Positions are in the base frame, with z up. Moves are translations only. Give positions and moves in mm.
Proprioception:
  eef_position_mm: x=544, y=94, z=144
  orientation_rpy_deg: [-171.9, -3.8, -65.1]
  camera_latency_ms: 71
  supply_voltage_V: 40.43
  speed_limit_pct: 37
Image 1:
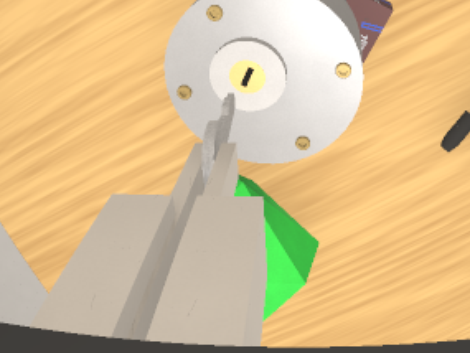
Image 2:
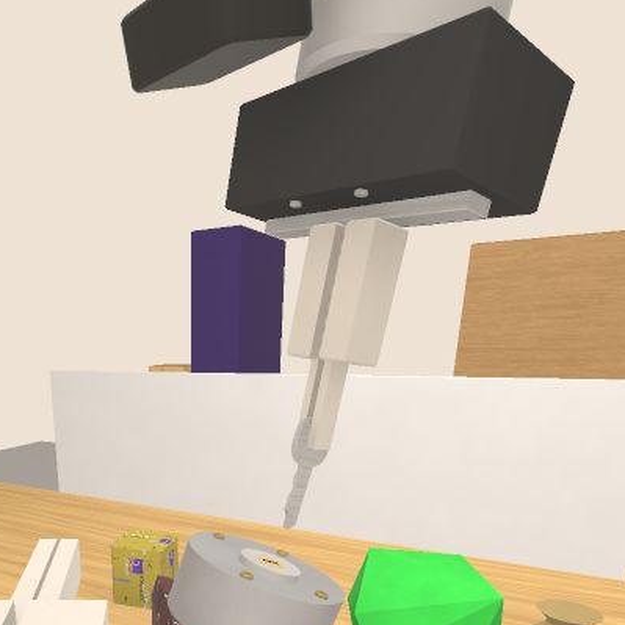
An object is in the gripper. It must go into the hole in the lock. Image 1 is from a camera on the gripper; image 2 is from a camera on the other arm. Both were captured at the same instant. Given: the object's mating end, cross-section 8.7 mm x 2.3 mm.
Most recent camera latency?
71 ms
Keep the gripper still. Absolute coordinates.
x=544, y=94, z=144
